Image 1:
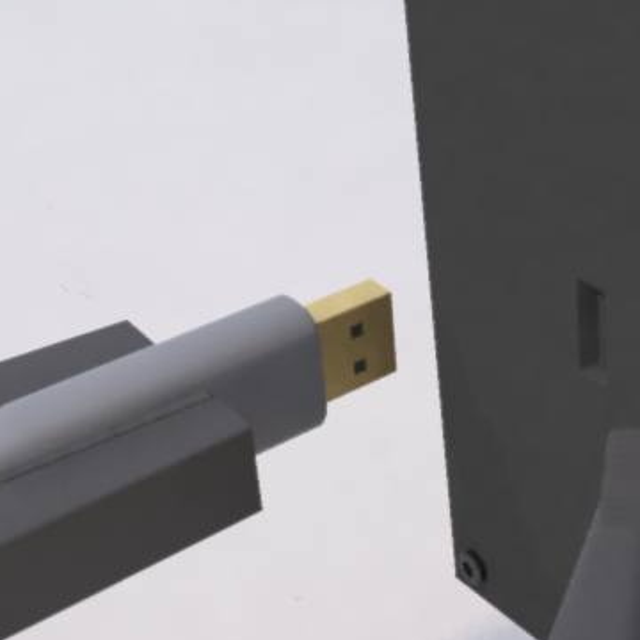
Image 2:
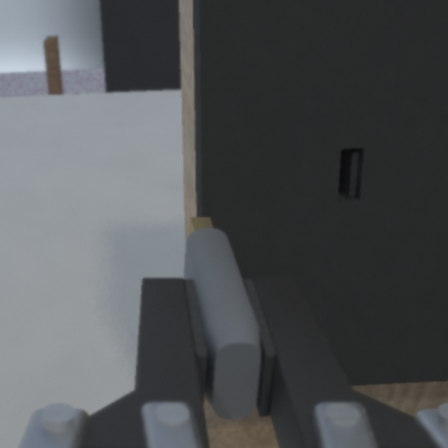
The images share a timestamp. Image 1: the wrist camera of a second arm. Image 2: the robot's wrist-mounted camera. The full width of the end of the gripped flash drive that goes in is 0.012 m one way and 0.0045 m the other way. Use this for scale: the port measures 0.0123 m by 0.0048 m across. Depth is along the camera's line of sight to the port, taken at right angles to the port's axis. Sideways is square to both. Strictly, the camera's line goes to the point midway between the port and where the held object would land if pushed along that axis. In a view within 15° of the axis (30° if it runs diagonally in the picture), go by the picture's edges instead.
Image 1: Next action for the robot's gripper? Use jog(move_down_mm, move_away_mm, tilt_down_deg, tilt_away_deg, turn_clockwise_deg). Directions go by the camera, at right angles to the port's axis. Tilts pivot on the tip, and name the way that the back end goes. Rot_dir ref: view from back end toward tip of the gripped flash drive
jog(10.4, -33.3, -1, 1, -4)
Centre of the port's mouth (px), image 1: (591, 333)
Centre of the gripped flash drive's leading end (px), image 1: (385, 324)
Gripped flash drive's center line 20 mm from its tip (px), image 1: (247, 384)
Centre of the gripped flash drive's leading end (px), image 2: (198, 242)
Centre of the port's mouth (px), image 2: (350, 176)
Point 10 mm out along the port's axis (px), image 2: (362, 192)
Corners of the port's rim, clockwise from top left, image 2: (341, 148), (364, 147), (359, 202), (337, 203)
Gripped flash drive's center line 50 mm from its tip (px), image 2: (233, 370)
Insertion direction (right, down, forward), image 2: [-0.01, -0.48, 0.88]
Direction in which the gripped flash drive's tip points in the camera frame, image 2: [-0.04, -0.48, 0.88]
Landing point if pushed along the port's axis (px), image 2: (196, 231)
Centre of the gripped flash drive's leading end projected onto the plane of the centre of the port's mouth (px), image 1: (425, 308)
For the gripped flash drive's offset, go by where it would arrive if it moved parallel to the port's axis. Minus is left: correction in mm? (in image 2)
34.8 mm
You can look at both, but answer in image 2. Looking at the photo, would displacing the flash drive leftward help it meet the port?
No
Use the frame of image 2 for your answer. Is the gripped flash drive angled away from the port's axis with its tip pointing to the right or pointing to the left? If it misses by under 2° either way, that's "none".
none
